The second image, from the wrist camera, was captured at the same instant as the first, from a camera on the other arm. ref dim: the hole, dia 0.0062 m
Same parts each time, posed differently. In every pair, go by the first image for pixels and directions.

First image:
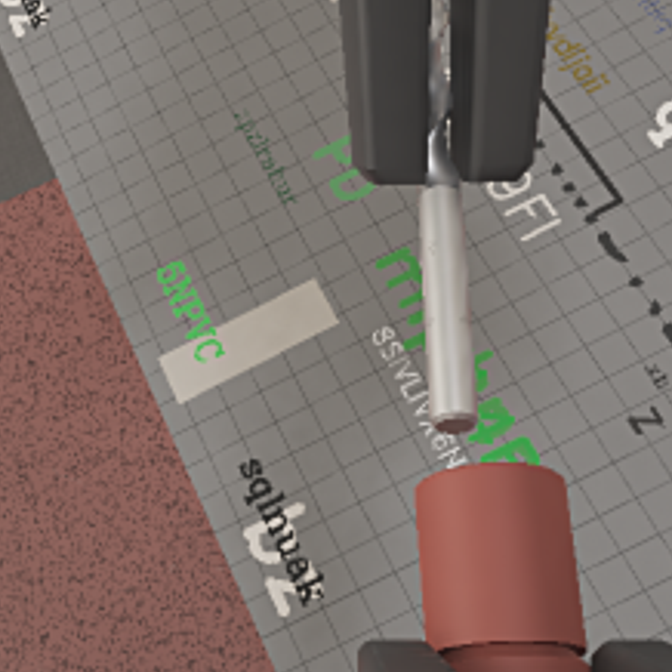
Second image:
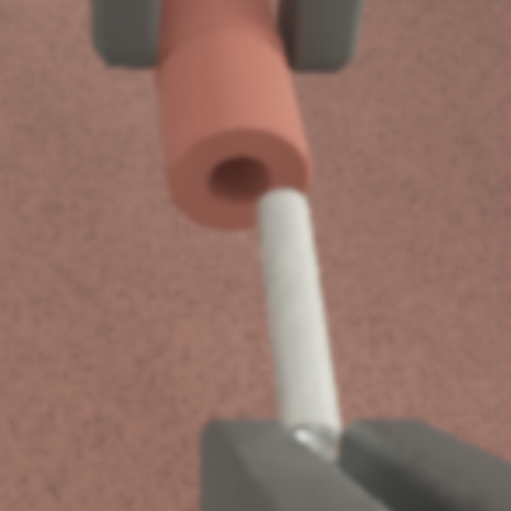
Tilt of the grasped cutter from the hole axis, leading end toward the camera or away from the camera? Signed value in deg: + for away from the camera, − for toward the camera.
-4
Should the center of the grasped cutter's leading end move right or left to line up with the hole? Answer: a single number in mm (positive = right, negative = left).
2.6
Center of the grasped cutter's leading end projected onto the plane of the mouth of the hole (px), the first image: (459, 478)
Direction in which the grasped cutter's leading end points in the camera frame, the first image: [-0.04, 0.87, -0.49]

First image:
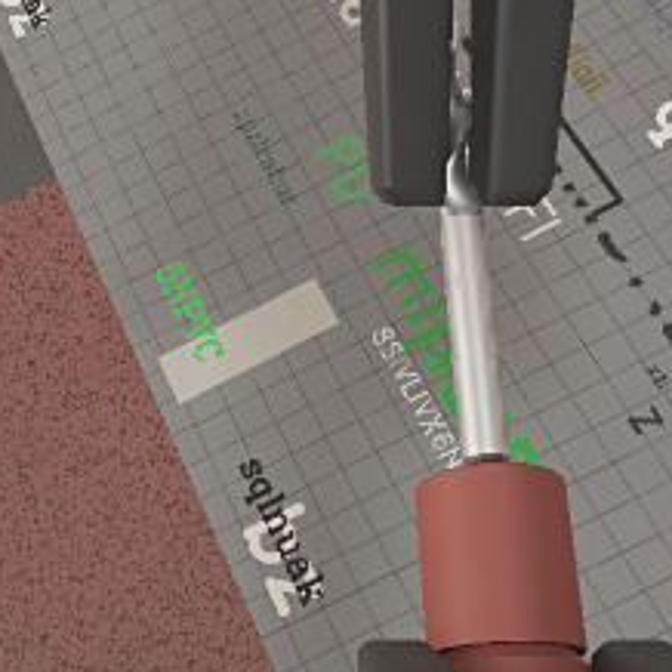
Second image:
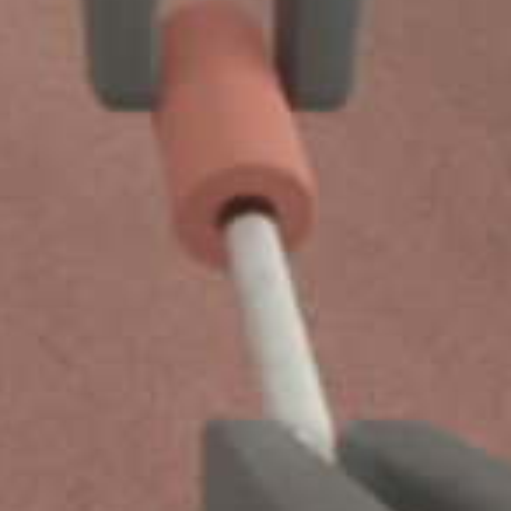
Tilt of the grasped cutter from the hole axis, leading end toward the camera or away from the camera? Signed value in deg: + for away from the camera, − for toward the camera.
0
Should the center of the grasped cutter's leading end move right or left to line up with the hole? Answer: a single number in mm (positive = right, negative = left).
0.0
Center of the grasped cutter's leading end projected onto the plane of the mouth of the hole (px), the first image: (488, 484)
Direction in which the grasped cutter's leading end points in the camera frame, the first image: [0.00, 0.90, -0.43]

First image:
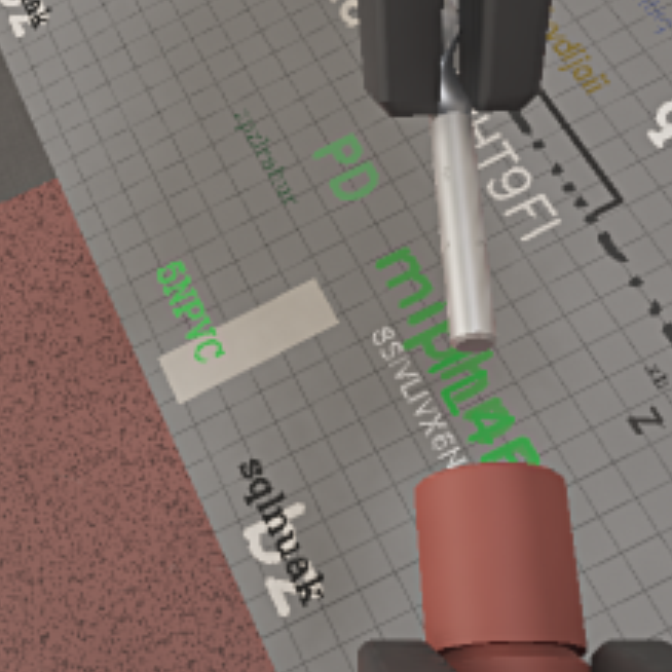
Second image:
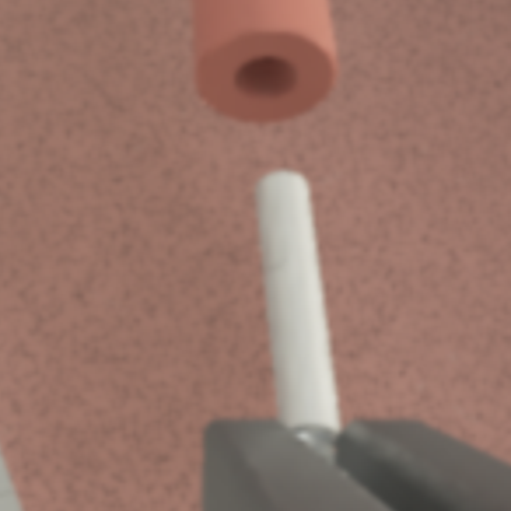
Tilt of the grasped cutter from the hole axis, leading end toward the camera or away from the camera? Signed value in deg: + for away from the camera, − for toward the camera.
0
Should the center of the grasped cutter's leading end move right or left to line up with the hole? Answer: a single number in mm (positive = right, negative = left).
0.0
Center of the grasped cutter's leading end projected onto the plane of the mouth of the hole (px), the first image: (488, 482)
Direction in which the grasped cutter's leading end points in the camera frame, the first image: [0.00, 0.90, -0.43]

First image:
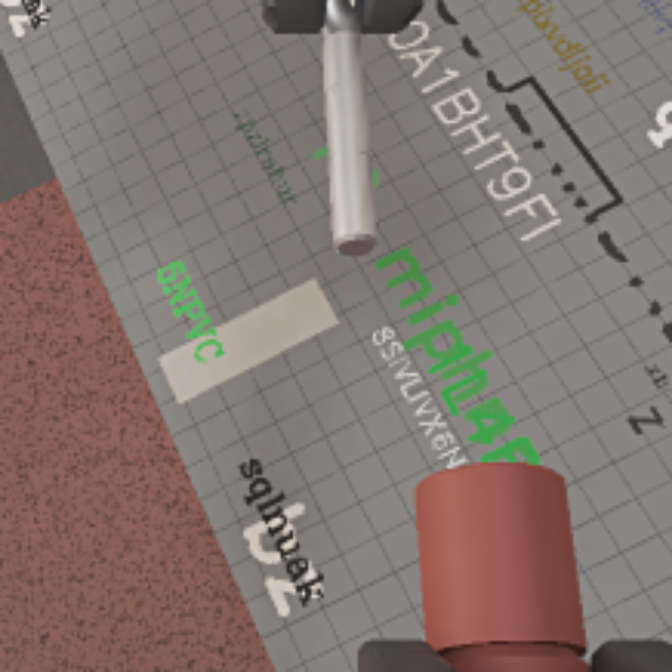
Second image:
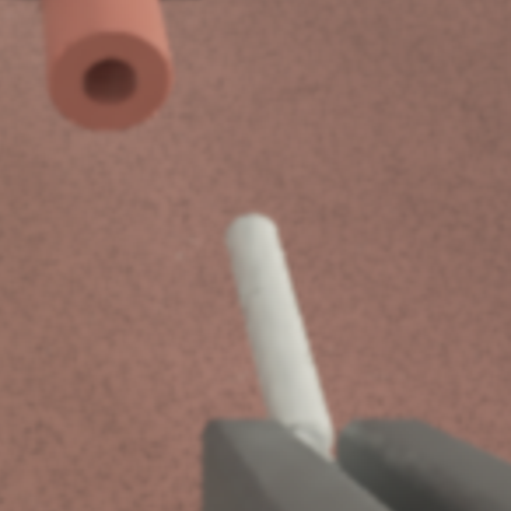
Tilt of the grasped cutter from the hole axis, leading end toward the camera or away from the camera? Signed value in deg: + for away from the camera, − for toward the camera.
0
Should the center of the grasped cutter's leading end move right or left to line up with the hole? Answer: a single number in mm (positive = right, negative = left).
10.9
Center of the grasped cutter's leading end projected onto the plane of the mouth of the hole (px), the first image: (369, 485)
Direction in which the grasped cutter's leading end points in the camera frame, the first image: [0.00, 0.90, -0.43]

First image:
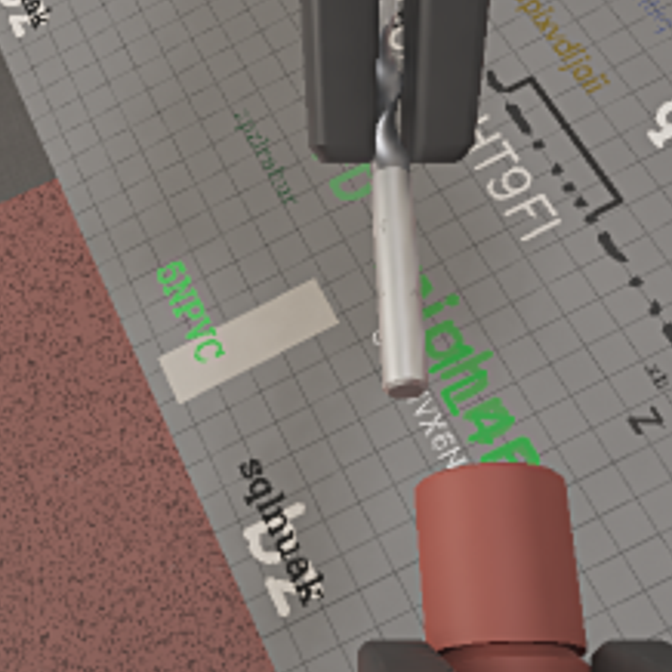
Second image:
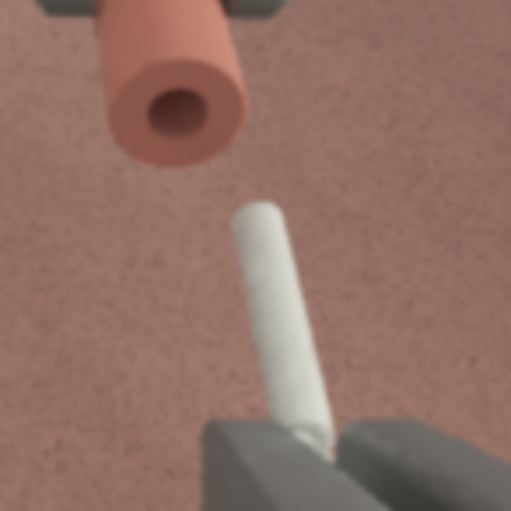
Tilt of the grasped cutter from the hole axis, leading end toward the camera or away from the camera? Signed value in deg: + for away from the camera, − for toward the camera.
-3
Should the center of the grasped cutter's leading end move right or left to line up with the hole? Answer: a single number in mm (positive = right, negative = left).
7.0
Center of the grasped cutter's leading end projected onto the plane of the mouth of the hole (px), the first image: (414, 497)
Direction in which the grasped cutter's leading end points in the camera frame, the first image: [-0.01, 0.88, -0.48]
